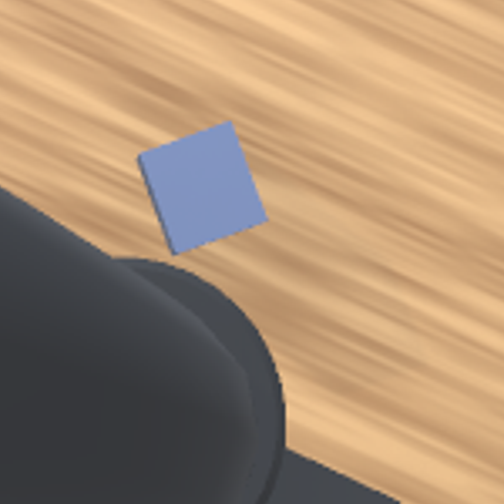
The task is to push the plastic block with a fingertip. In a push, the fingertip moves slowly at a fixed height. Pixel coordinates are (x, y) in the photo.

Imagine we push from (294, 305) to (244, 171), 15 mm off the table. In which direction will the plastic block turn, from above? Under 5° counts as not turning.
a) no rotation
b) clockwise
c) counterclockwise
c
